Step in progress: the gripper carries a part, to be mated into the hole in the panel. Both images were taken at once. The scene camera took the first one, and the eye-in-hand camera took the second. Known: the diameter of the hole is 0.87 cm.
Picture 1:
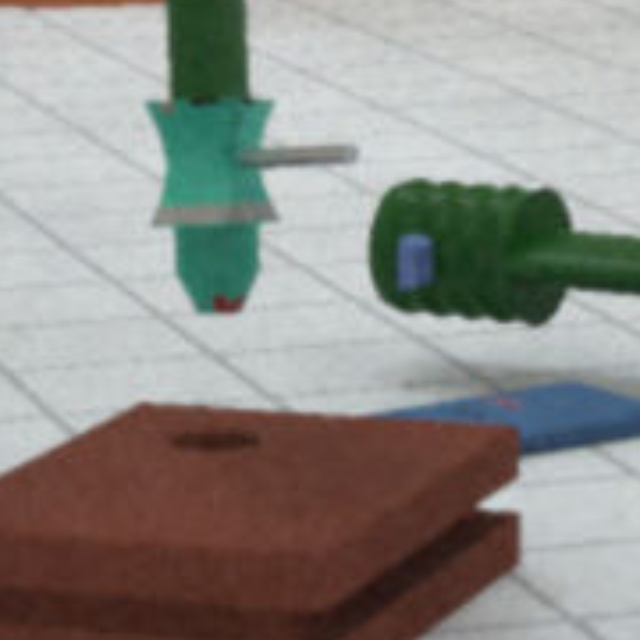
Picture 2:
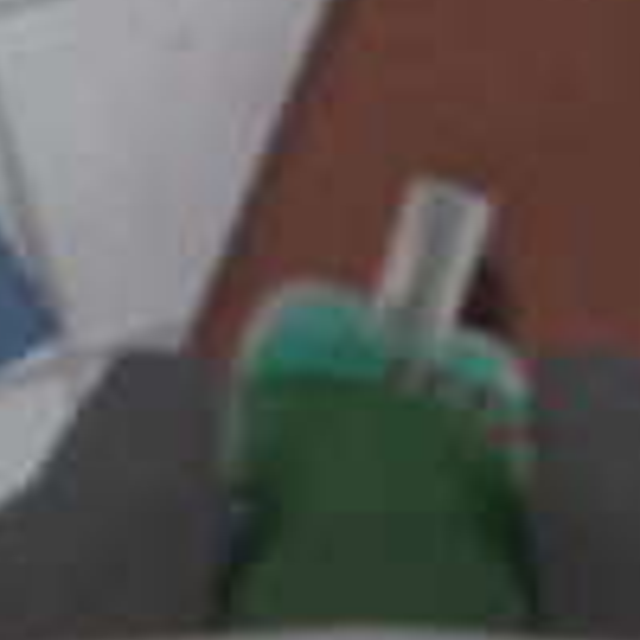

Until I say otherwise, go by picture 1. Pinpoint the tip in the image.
(219, 314)

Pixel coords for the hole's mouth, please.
(216, 439)

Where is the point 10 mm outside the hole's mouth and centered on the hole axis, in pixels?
(213, 333)

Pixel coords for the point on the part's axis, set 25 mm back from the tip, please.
(208, 45)

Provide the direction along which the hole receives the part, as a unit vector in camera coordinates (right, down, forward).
[0.03, 0.98, 0.22]

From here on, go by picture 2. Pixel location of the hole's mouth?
(452, 317)

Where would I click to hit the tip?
(379, 348)

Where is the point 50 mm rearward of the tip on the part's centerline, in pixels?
(378, 606)

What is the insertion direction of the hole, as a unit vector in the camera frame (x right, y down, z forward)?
[-0.18, -0.17, 0.97]

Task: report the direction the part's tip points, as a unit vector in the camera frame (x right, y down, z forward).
[0.00, -0.18, 0.98]

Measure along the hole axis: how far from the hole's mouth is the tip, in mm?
10.5 mm

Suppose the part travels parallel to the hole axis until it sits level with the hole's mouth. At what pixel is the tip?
(351, 311)

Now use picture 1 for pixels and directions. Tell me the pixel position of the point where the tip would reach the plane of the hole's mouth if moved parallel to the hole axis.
(222, 423)

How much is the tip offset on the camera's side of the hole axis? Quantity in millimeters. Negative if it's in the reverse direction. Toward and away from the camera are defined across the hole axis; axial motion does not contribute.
-6.6

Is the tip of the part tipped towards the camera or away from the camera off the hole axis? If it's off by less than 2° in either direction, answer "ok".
towards

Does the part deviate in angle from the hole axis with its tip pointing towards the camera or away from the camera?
towards

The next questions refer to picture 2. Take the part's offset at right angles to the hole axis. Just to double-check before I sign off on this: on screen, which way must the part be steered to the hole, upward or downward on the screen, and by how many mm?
Downward, 0.6 mm

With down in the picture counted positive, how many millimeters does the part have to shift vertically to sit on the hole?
0.6 mm
